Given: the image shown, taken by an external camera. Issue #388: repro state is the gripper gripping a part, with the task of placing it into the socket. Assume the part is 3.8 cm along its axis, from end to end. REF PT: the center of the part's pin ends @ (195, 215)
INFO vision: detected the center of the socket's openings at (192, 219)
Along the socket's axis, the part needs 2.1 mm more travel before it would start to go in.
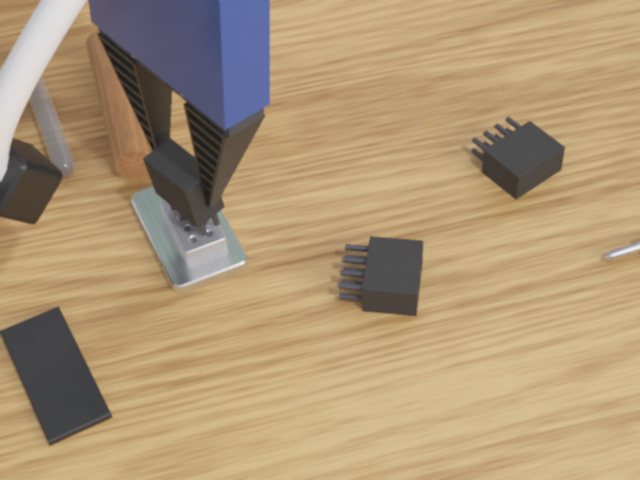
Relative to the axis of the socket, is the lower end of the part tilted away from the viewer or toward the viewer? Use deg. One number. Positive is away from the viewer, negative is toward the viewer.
1
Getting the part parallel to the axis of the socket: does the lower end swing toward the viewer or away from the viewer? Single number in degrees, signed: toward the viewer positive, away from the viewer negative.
1
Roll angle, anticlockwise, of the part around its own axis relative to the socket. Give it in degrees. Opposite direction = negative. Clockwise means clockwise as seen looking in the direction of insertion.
18
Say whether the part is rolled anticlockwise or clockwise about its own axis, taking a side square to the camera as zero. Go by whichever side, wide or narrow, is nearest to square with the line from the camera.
Anticlockwise
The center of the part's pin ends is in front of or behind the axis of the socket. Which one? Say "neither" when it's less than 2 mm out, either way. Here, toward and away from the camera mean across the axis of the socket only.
neither
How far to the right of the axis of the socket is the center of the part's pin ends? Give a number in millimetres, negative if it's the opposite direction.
2
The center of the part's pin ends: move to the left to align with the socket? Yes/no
Yes
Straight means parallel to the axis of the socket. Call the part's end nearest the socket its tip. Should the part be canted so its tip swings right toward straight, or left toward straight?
Left
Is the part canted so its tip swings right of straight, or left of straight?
Right
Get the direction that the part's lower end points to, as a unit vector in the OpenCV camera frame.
[0.13, 0.61, 0.78]
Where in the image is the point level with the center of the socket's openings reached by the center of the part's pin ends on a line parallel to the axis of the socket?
(195, 218)
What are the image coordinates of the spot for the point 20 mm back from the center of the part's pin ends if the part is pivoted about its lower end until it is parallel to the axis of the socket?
(190, 187)
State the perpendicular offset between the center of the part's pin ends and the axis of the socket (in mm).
2
